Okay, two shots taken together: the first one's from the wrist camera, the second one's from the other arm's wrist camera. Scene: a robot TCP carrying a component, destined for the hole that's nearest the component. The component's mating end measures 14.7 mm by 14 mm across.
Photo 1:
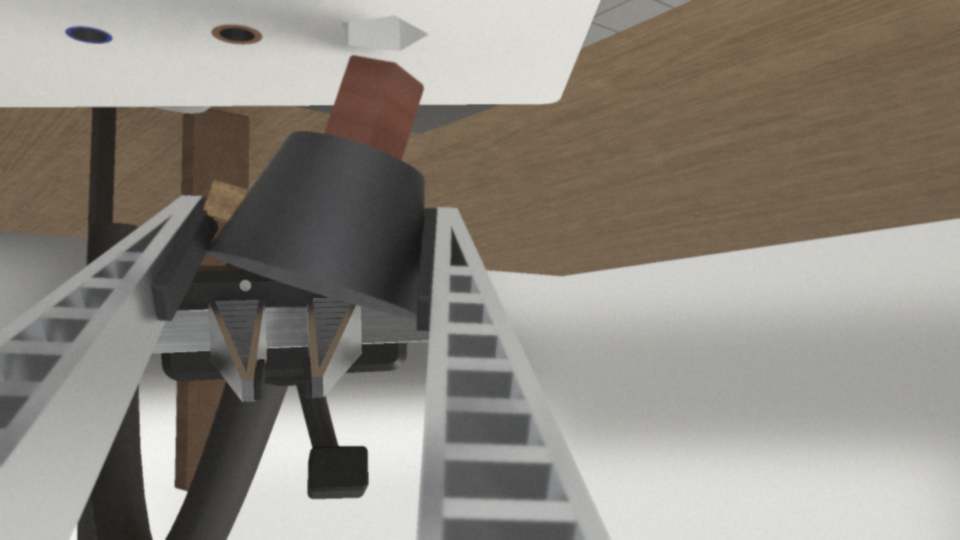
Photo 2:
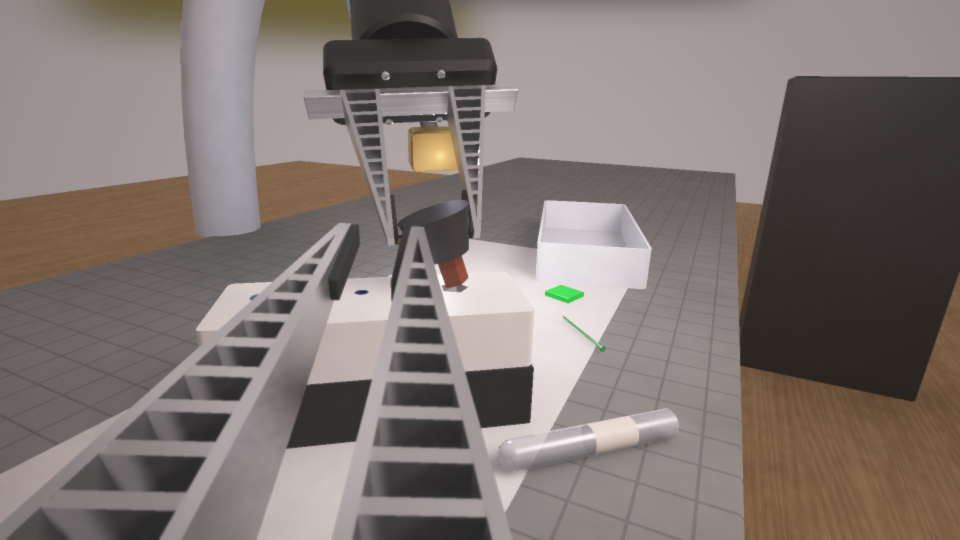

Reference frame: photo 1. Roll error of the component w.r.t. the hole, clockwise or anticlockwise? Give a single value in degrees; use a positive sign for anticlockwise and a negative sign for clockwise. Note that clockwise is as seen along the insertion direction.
-1
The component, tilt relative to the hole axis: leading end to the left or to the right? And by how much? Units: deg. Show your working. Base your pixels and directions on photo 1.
Leading end at [385, 73]
30 mm back along its center line: [335, 225]
If it were straight, that would be at [386, 233]
The difference has a component of 50.7 px to the left
At about 5.6 px/mm, that's 50.7 / 5.6 = 9.1 mm
Its tail end leans asin(9.1 / 30) = 18° that way, so its leading end points to the right
=> 18° right
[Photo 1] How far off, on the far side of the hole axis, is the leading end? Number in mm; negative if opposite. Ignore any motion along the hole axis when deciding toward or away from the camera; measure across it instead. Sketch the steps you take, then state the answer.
Photo 1: leading end at [385, 73], hole at [382, 34]
Photo 2: leading end at [455, 282], hole at [454, 287]
Let g be the gap along the axis, d the offset away from photo 1's camera, and s the offset to the right in photo 1
s ≈ 0.4 mm
In photo 1 it looks 6.9 mm out along the axis: 0.92 g + 0.39 d = 6.9
In photo 2 it looks 3.0 mm out along the axis: 0.93 g - 0.35 d + 0.03 s = 3.0
Solving: g = 5.2 mm, d = 5.4 mm
=> +5.4
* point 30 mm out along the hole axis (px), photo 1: [383, 198]
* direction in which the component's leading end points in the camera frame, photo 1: [0.28, -0.95, 0.14]
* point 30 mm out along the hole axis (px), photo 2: [454, 237]
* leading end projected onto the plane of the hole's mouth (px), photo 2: [455, 291]
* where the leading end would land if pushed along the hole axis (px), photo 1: [385, 46]
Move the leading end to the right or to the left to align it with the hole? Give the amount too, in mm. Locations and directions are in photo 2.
0.9 mm left
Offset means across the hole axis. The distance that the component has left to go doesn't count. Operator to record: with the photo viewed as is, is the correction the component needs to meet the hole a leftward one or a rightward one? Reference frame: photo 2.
Leftward
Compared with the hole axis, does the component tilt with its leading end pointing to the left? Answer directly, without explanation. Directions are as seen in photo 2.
no
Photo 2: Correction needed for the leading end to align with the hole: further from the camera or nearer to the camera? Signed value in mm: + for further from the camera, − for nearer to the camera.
+5.4
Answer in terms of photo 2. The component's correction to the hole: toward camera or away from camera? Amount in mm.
Away from camera, 5.4 mm.
